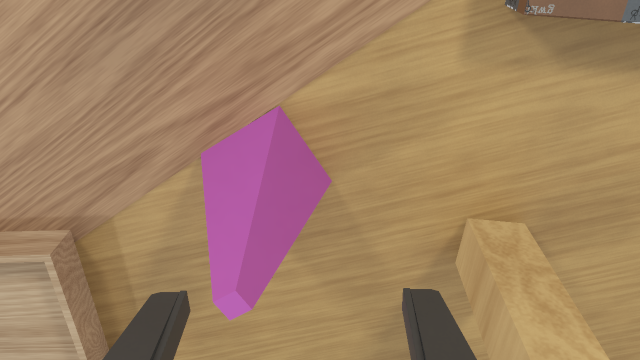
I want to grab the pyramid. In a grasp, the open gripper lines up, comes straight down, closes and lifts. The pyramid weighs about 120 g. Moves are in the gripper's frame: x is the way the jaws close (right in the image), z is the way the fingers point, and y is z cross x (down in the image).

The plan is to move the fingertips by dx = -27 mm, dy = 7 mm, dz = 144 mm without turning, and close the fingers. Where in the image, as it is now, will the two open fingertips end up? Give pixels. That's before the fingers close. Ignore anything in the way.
(208, 116) and (309, 114)

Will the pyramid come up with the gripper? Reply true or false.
false
